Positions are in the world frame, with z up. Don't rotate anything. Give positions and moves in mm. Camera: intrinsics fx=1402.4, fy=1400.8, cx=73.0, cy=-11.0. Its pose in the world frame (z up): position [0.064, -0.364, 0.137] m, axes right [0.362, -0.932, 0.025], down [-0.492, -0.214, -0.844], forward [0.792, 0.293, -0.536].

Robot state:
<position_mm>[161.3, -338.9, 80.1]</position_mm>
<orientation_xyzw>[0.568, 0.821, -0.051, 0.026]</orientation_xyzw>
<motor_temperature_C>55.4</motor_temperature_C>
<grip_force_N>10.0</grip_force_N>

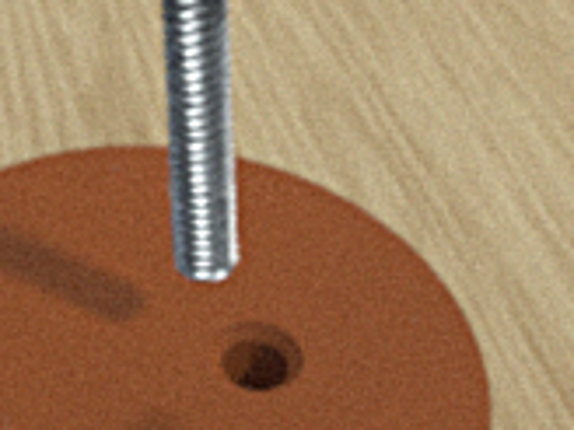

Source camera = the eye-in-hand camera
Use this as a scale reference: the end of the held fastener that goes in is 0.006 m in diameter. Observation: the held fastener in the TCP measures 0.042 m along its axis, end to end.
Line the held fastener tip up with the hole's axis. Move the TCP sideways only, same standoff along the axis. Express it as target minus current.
[0.1, -6.1, 0.0]
